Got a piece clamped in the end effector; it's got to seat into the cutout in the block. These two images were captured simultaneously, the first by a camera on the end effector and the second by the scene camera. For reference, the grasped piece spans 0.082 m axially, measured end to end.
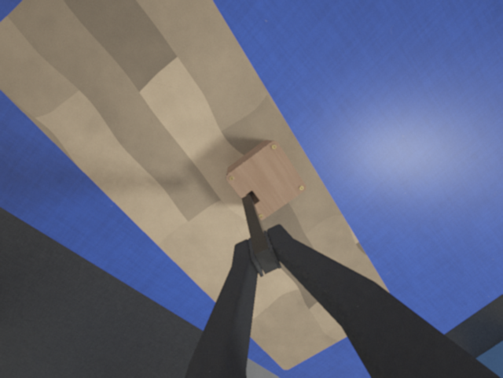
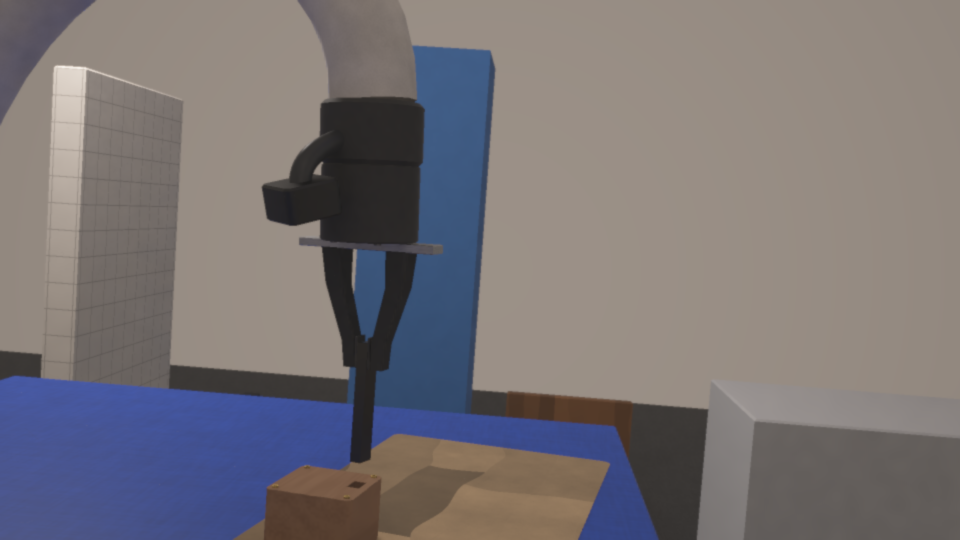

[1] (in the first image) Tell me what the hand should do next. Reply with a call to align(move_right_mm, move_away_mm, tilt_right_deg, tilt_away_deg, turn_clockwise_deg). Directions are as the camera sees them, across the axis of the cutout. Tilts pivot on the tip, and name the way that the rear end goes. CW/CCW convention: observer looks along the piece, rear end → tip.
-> align(5.1, 3.7, -2, -2, -11)
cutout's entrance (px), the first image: (252, 198)
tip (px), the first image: (248, 202)
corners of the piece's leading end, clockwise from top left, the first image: (241, 197), (249, 194), (255, 206), (247, 210)
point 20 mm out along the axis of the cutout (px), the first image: (254, 205)
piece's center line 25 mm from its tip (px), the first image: (252, 213)
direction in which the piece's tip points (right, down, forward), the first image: [-0.10, -0.29, 0.95]
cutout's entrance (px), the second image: (356, 484)
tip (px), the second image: (360, 460)
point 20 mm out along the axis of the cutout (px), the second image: (358, 456)
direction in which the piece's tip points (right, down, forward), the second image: [-0.07, 1.00, 0.02]
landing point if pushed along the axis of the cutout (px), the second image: (358, 487)
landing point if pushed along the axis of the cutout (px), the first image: (247, 196)
